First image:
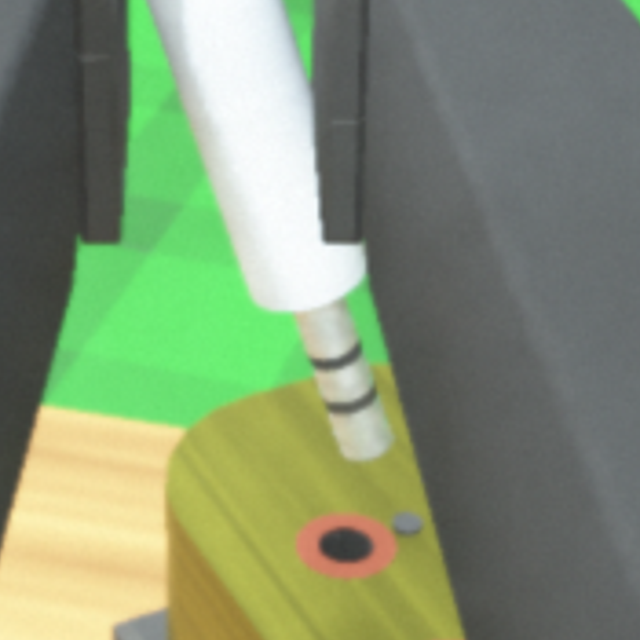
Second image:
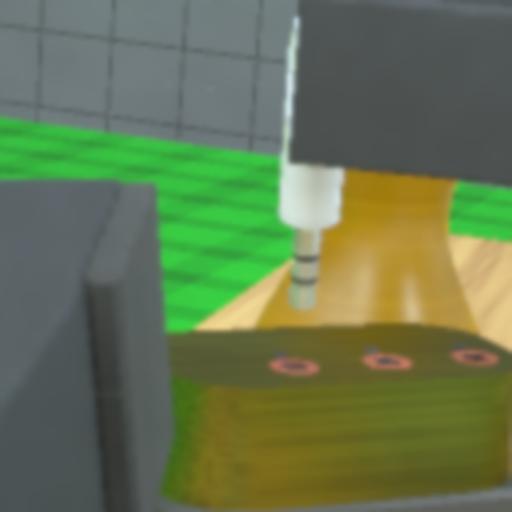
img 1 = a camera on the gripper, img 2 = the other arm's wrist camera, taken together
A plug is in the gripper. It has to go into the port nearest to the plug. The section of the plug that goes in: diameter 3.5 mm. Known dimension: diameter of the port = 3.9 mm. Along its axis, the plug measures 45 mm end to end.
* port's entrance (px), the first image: [345, 545]
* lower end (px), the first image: [368, 449]
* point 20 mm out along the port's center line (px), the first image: [353, 294]
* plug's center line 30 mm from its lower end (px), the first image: [234, 57]
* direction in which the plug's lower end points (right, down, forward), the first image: [0.30, 0.86, 0.41]
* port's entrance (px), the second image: [294, 366]
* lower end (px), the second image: [301, 306]
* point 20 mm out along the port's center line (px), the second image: [306, 222]
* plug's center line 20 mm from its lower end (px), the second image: [311, 174]
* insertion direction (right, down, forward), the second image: [-0.10, 0.96, 0.26]
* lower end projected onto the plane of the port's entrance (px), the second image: [297, 364]
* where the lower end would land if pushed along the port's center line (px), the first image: [365, 548]
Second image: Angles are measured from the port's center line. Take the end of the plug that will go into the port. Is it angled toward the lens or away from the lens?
Away from the lens
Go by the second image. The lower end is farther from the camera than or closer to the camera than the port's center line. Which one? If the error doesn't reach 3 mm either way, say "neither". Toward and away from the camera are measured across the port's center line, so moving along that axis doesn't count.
neither
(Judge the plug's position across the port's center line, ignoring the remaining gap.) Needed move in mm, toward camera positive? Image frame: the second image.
1.3 mm
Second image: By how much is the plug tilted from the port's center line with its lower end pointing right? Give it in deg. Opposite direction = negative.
0.3
